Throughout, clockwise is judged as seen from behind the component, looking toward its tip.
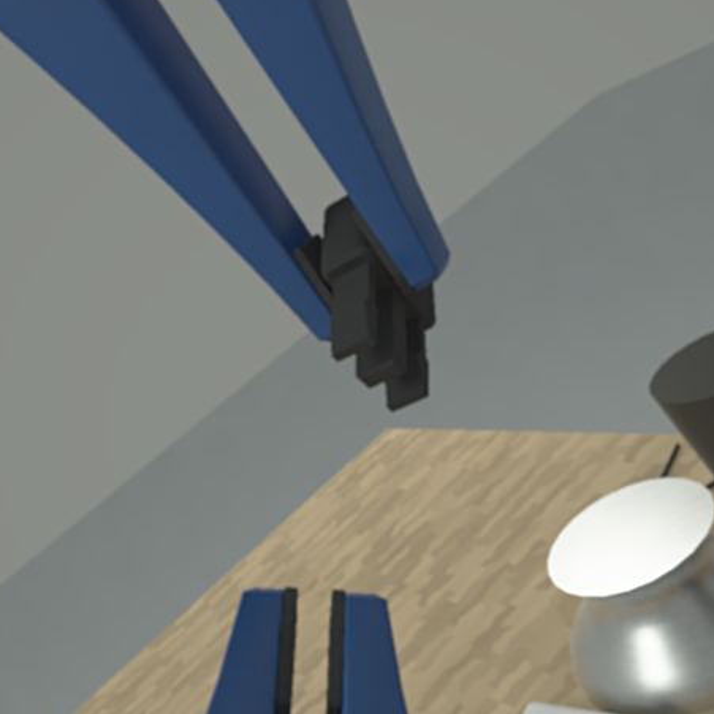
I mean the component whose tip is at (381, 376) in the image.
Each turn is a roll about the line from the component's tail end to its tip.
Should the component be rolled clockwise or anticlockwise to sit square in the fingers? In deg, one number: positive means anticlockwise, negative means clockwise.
-4.3
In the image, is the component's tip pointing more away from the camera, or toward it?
Toward
